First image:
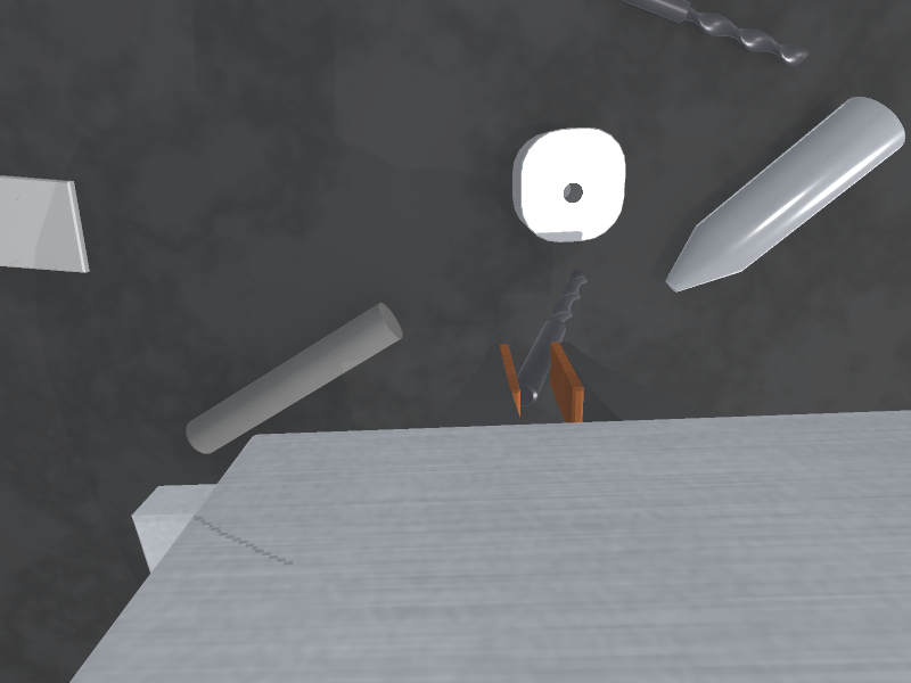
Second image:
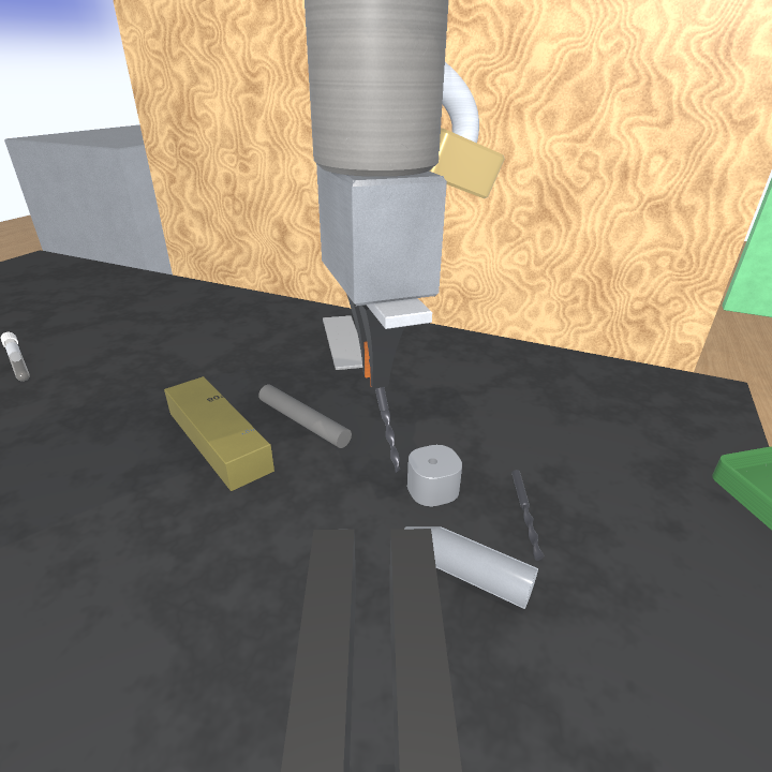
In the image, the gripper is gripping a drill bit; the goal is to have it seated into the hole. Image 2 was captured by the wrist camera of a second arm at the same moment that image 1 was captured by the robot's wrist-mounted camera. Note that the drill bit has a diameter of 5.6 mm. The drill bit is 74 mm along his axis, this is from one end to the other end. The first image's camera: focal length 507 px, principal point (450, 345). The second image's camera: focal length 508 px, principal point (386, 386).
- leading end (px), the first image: (579, 276)
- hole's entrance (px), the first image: (573, 192)
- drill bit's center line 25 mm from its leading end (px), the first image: (565, 305)
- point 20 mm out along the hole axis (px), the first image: (588, 197)
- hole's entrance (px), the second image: (432, 461)
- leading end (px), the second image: (397, 470)
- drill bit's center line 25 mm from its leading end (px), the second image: (389, 433)
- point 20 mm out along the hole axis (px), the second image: (434, 437)
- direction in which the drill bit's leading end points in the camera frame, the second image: [0.21, 0.95, 0.24]
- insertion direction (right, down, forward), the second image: [-0.01, 0.85, 0.53]
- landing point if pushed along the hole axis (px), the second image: (397, 472)
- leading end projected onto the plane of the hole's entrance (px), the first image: (578, 274)

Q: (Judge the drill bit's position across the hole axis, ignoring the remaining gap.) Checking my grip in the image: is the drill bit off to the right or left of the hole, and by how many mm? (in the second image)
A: Left, 22 mm

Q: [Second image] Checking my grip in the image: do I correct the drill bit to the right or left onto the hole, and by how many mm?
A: Right, 22 mm

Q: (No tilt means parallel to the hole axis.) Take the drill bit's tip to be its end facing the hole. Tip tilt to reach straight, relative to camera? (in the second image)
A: 17° away from the camera.

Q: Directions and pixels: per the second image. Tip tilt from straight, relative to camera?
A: 17° toward the camera.

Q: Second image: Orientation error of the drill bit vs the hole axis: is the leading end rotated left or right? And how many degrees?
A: 14 degrees right

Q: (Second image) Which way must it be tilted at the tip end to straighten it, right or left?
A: left

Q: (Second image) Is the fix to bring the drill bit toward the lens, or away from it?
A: Away from the lens, 13 mm.

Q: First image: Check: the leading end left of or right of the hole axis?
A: right
